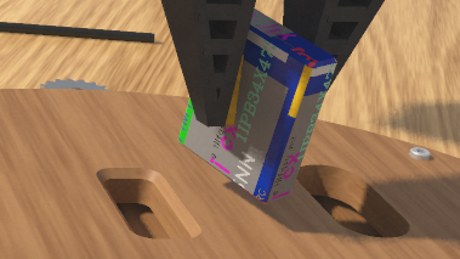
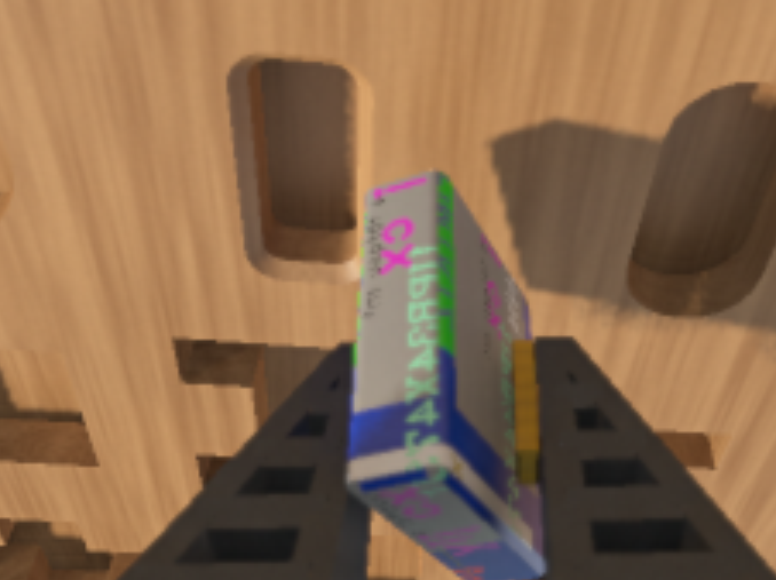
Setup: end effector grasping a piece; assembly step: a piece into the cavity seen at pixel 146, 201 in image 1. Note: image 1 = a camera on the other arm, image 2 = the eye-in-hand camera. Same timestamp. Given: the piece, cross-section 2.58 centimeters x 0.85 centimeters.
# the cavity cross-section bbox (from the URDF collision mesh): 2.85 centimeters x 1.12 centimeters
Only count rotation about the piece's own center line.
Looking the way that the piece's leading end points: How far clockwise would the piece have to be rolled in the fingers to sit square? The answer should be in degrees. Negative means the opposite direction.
20
